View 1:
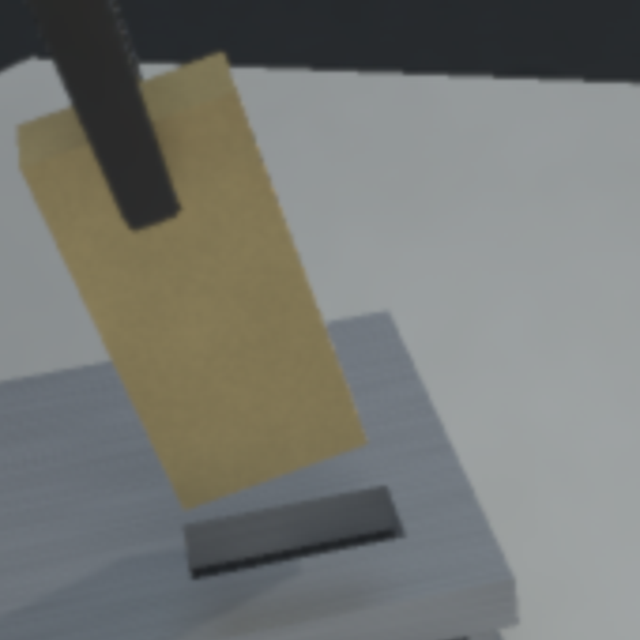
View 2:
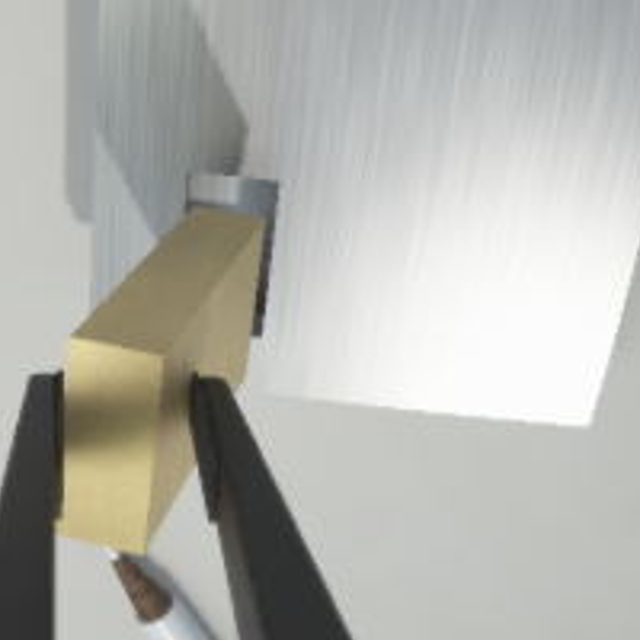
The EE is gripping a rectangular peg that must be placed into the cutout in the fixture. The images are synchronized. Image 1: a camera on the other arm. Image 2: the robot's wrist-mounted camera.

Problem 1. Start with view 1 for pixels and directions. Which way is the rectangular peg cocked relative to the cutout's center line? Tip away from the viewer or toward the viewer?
away
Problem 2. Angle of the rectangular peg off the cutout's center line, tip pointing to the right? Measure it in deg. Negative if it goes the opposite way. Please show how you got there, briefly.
Tip at (269, 452)
30 mm back along its center line: (176, 231)
If it were straight, that would be at (226, 195)
The difference has a component of 55.1 px to the left
At about 10.07 px/mm, that's 55.1 / 10.07 = 5.5 mm
Its rear end leans asin(5.5 / 30) = 11° that way, so its tip points to the right
=> +11
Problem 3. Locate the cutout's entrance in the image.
(292, 530)
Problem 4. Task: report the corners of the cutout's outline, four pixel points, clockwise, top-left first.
(182, 525), (386, 484), (406, 536), (190, 580)
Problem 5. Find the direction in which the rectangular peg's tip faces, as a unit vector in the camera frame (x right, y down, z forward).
[0.26, 0.77, 0.59]
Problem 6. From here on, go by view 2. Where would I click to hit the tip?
(220, 292)
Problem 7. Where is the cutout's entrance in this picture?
(226, 257)
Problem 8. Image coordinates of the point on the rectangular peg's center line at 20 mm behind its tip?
(177, 352)
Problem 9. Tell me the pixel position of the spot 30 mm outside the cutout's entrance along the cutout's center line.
(203, 393)
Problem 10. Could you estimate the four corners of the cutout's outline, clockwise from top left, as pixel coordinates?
(186, 171), (279, 181), (262, 338), (175, 328)
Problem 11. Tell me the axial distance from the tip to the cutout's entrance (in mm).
10.3
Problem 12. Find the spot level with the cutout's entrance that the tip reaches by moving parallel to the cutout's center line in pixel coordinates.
(227, 250)
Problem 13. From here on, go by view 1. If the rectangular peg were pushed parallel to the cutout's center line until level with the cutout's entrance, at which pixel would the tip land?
(283, 532)
